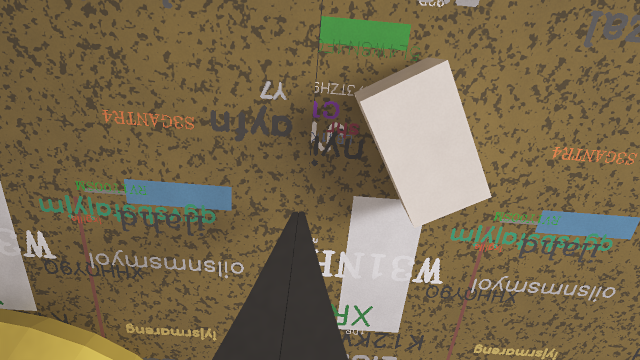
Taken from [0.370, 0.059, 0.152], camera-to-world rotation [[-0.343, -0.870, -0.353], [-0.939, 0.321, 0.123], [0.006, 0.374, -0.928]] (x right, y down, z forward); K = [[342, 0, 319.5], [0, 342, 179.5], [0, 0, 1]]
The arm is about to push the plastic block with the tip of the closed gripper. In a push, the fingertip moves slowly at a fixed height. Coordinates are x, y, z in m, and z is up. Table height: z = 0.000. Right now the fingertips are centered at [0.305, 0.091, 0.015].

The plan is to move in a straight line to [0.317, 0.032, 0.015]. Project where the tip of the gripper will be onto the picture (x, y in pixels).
[420, 146]

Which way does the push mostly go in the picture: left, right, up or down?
right

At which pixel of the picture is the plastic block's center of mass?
[420, 143]

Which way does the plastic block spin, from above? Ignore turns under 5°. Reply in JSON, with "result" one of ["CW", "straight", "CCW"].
{"result": "straight"}
